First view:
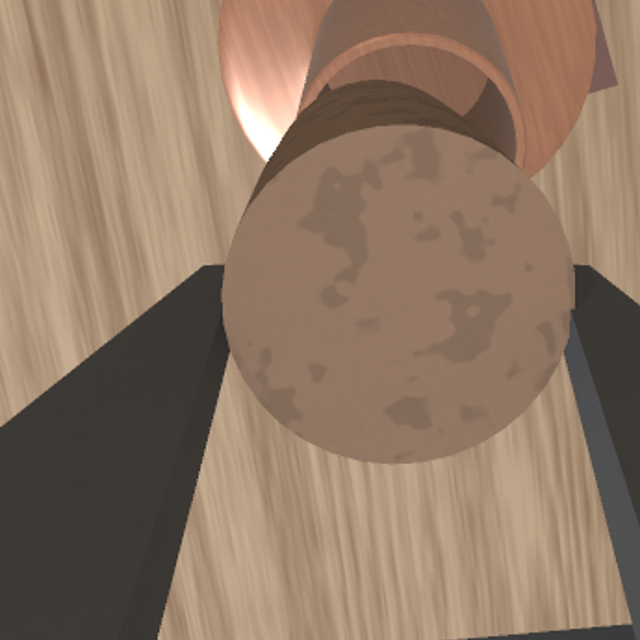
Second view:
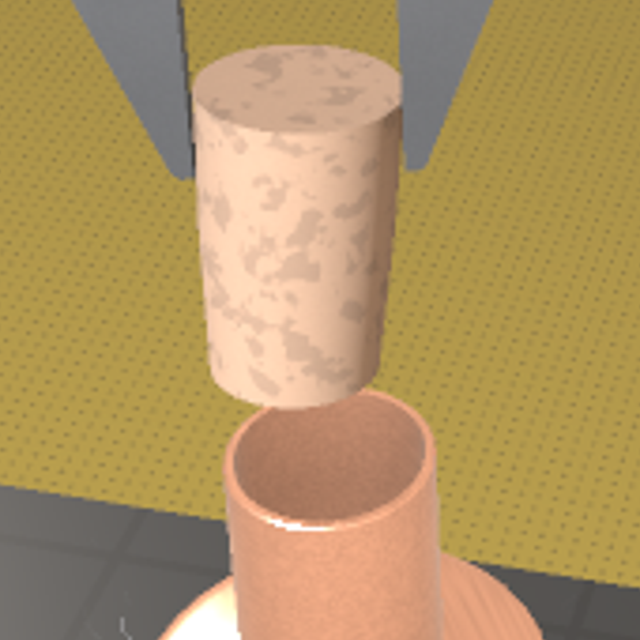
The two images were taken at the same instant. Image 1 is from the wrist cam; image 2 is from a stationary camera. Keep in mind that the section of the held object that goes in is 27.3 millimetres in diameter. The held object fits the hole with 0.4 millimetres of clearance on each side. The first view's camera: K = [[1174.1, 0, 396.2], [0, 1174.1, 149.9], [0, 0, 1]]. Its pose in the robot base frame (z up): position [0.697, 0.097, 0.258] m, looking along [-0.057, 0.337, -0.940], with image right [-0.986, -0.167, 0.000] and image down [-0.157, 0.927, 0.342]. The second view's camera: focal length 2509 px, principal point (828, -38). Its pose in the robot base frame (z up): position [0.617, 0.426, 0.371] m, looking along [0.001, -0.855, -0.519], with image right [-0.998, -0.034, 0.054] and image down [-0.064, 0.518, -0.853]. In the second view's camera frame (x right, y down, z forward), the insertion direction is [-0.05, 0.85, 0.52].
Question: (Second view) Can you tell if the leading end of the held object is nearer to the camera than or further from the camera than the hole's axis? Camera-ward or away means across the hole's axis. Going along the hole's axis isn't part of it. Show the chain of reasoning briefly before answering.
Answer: The second view: tip at (295, 362), hole at (330, 454)
The first view: tip at (376, 180), hole at (410, 147)
Let g be the gap along the axis, d the offset away from the second view's camera, and s the offset to the right in the second view
s ≈ -4.0 mm
In the second view it looks 13.5 mm out along the axis: 0.74 g + 0.67 d = 13.5
In the first view it looks 3.8 mm out along the axis: 0.34 g - 0.94 d - 0.05 s = 3.8
Solving: g = 16.4 mm, d = 2.1 mm
Final answer: further
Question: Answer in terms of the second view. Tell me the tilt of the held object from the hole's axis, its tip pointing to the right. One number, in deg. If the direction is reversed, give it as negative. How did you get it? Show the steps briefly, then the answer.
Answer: Tip at (295, 362)
30 mm back along its center line: (298, 179)
If it were straight, that would be at (283, 196)
The difference has a component of 16.3 px to the right
At about 7.32 px/mm, that's 16.3 / 7.32 = 2.2 mm
Its tail end leans asin(2.2 / 30) = 4° that way, so its tip points to the left
Final answer: -4
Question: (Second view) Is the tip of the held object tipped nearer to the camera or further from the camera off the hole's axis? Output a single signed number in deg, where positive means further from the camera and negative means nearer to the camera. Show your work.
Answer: Tip at (295, 362)
30 mm back along its center line: (298, 179)
If it were straight, that would be at (283, 196)
The difference has a component of 18.7 px further from the camera
At about 4.24 px/mm, that's 18.7 / 4.24 = 4.4 mm
Its tail end leans asin(4.4 / 30) = 8° that way, so its tip points nearer to the camera
Final answer: -8
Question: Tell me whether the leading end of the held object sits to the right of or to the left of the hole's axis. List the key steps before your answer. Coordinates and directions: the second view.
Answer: Tip at (295, 362), hole at (330, 454)
Gap along the axis ≈ 16.3 mm
Pushed straight in, it lands at (301, 447)
Its miss has a component of 27.8 px to the left
Scale that way ≈ 6.9 px/mm
Offset = 27.8 / 6.9 = 4.0 mm
Final answer: left
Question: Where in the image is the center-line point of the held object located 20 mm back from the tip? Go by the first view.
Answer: (384, 223)
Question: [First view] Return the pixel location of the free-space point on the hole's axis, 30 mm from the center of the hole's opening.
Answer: (413, 242)
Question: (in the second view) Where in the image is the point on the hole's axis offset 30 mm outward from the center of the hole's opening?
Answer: (319, 295)
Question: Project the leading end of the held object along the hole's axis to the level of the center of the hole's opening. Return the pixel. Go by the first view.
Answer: (378, 135)
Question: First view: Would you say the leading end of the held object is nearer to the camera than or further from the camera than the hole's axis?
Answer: nearer
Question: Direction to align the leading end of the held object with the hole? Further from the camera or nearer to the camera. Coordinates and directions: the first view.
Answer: further
